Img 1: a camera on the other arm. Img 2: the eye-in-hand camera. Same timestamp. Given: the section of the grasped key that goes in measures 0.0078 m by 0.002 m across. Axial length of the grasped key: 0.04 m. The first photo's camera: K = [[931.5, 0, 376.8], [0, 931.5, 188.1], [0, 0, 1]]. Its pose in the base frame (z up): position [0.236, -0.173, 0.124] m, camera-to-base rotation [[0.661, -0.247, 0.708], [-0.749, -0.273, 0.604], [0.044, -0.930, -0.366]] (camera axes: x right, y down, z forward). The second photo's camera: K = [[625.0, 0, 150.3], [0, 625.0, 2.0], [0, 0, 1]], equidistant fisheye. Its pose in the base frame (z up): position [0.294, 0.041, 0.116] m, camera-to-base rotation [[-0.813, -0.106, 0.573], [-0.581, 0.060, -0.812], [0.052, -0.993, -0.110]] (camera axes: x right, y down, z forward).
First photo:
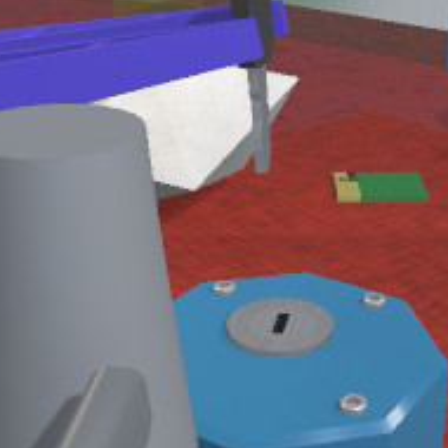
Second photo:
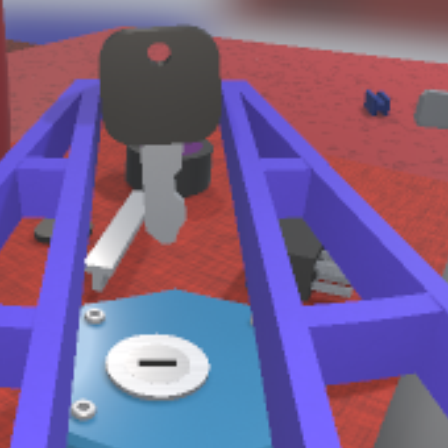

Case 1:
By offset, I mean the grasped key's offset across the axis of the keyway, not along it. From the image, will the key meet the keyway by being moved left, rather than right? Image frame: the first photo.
No
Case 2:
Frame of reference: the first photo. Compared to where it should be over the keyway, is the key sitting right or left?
left
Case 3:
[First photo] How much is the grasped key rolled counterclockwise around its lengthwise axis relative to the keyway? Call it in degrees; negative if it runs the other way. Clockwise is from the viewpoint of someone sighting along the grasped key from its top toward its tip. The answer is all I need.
0.0
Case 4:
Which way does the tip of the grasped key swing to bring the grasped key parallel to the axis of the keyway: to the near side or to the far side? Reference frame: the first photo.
far side
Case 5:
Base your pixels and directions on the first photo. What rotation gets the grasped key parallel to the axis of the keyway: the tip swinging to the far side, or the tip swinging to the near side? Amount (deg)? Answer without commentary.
far side, 6.7 degrees
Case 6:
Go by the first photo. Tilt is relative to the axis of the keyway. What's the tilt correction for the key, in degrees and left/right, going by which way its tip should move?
3.4° left
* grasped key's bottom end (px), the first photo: (262, 171)
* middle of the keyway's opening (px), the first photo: (280, 323)
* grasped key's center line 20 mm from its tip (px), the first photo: (256, 67)
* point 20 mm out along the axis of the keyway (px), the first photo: (281, 234)
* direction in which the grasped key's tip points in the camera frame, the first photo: [0.03, 0.96, 0.26]
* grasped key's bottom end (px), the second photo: (167, 240)
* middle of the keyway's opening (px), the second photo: (157, 363)
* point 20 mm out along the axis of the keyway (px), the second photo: (163, 287)
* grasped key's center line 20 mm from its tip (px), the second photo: (163, 143)
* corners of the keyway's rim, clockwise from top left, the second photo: (138, 359), (176, 360), (177, 367), (138, 366)
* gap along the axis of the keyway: 33.0 mm
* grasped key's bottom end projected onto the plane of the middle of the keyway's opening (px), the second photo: (157, 374)
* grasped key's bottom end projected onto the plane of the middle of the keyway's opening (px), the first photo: (262, 321)
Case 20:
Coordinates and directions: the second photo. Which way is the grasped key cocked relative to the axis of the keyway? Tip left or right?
right
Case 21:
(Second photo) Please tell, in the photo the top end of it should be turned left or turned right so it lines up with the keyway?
right
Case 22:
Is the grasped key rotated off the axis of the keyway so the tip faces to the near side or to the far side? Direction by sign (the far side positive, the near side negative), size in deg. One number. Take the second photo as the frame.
+5.0
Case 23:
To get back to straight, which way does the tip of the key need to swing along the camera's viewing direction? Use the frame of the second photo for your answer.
Toward the camera
